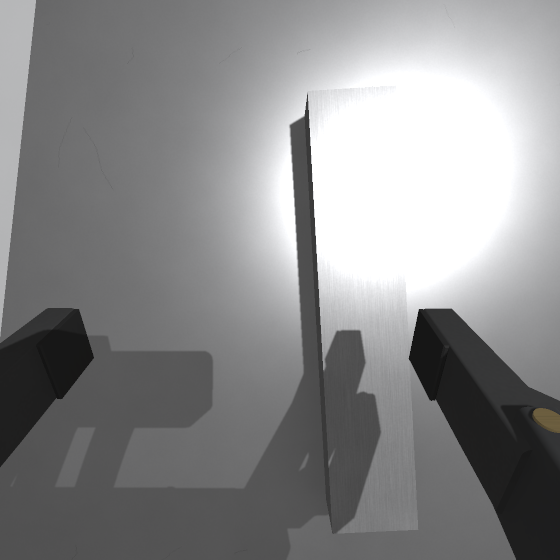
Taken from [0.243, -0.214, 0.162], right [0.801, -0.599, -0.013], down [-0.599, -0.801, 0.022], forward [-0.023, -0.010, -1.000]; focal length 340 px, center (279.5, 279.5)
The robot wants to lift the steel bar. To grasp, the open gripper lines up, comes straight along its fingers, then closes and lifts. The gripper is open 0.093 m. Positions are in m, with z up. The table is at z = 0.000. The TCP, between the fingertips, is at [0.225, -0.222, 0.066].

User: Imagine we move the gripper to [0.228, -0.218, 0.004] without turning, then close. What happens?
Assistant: A finger hits the steel bar on the way in.

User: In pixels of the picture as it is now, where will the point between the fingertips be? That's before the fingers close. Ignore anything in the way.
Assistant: [263, 297]
